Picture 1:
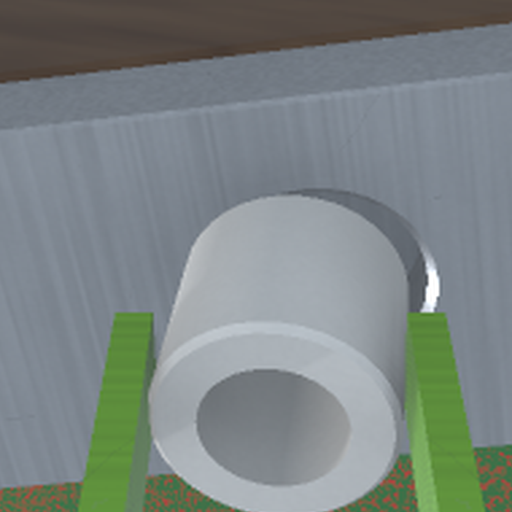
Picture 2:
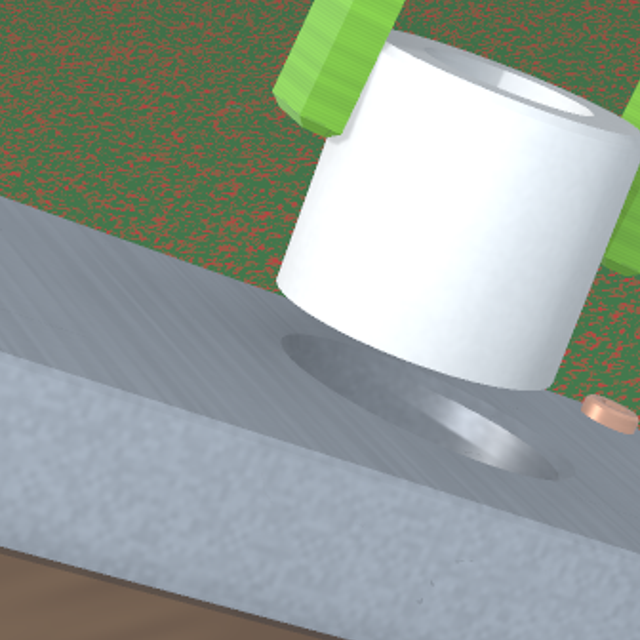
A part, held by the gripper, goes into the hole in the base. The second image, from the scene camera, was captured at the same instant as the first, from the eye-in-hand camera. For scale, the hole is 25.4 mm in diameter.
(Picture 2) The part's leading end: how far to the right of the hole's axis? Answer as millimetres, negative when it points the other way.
-3.8

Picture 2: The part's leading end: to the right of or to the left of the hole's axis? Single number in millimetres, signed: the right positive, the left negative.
-3.8

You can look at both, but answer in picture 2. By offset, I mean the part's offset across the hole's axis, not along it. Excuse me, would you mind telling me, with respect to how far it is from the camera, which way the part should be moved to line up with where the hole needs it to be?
Nearer the camera

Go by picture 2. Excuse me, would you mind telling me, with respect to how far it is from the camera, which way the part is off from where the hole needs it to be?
Too far from the camera

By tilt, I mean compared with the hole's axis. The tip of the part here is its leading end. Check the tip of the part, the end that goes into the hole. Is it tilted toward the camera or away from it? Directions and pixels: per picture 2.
Away from it

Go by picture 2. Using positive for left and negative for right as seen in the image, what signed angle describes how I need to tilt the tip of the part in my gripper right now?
4°

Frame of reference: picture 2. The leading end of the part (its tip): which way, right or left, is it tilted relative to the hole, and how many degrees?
Right, 4°
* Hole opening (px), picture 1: (319, 289)
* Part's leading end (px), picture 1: (295, 290)
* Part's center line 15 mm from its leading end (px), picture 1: (281, 378)
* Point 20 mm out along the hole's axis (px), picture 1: (319, 403)
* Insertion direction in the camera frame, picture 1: [0.03, -0.49, 0.87]
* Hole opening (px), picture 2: (429, 406)
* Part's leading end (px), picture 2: (415, 329)
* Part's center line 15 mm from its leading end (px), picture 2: (477, 165)
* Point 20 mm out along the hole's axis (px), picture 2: (528, 191)
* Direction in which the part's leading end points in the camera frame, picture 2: [-0.36, 0.89, 0.27]
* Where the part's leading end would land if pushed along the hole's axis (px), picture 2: (391, 382)
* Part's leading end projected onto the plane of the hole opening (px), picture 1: (296, 264)

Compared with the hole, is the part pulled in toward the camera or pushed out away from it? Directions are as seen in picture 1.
Pulled in

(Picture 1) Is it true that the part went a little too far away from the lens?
No
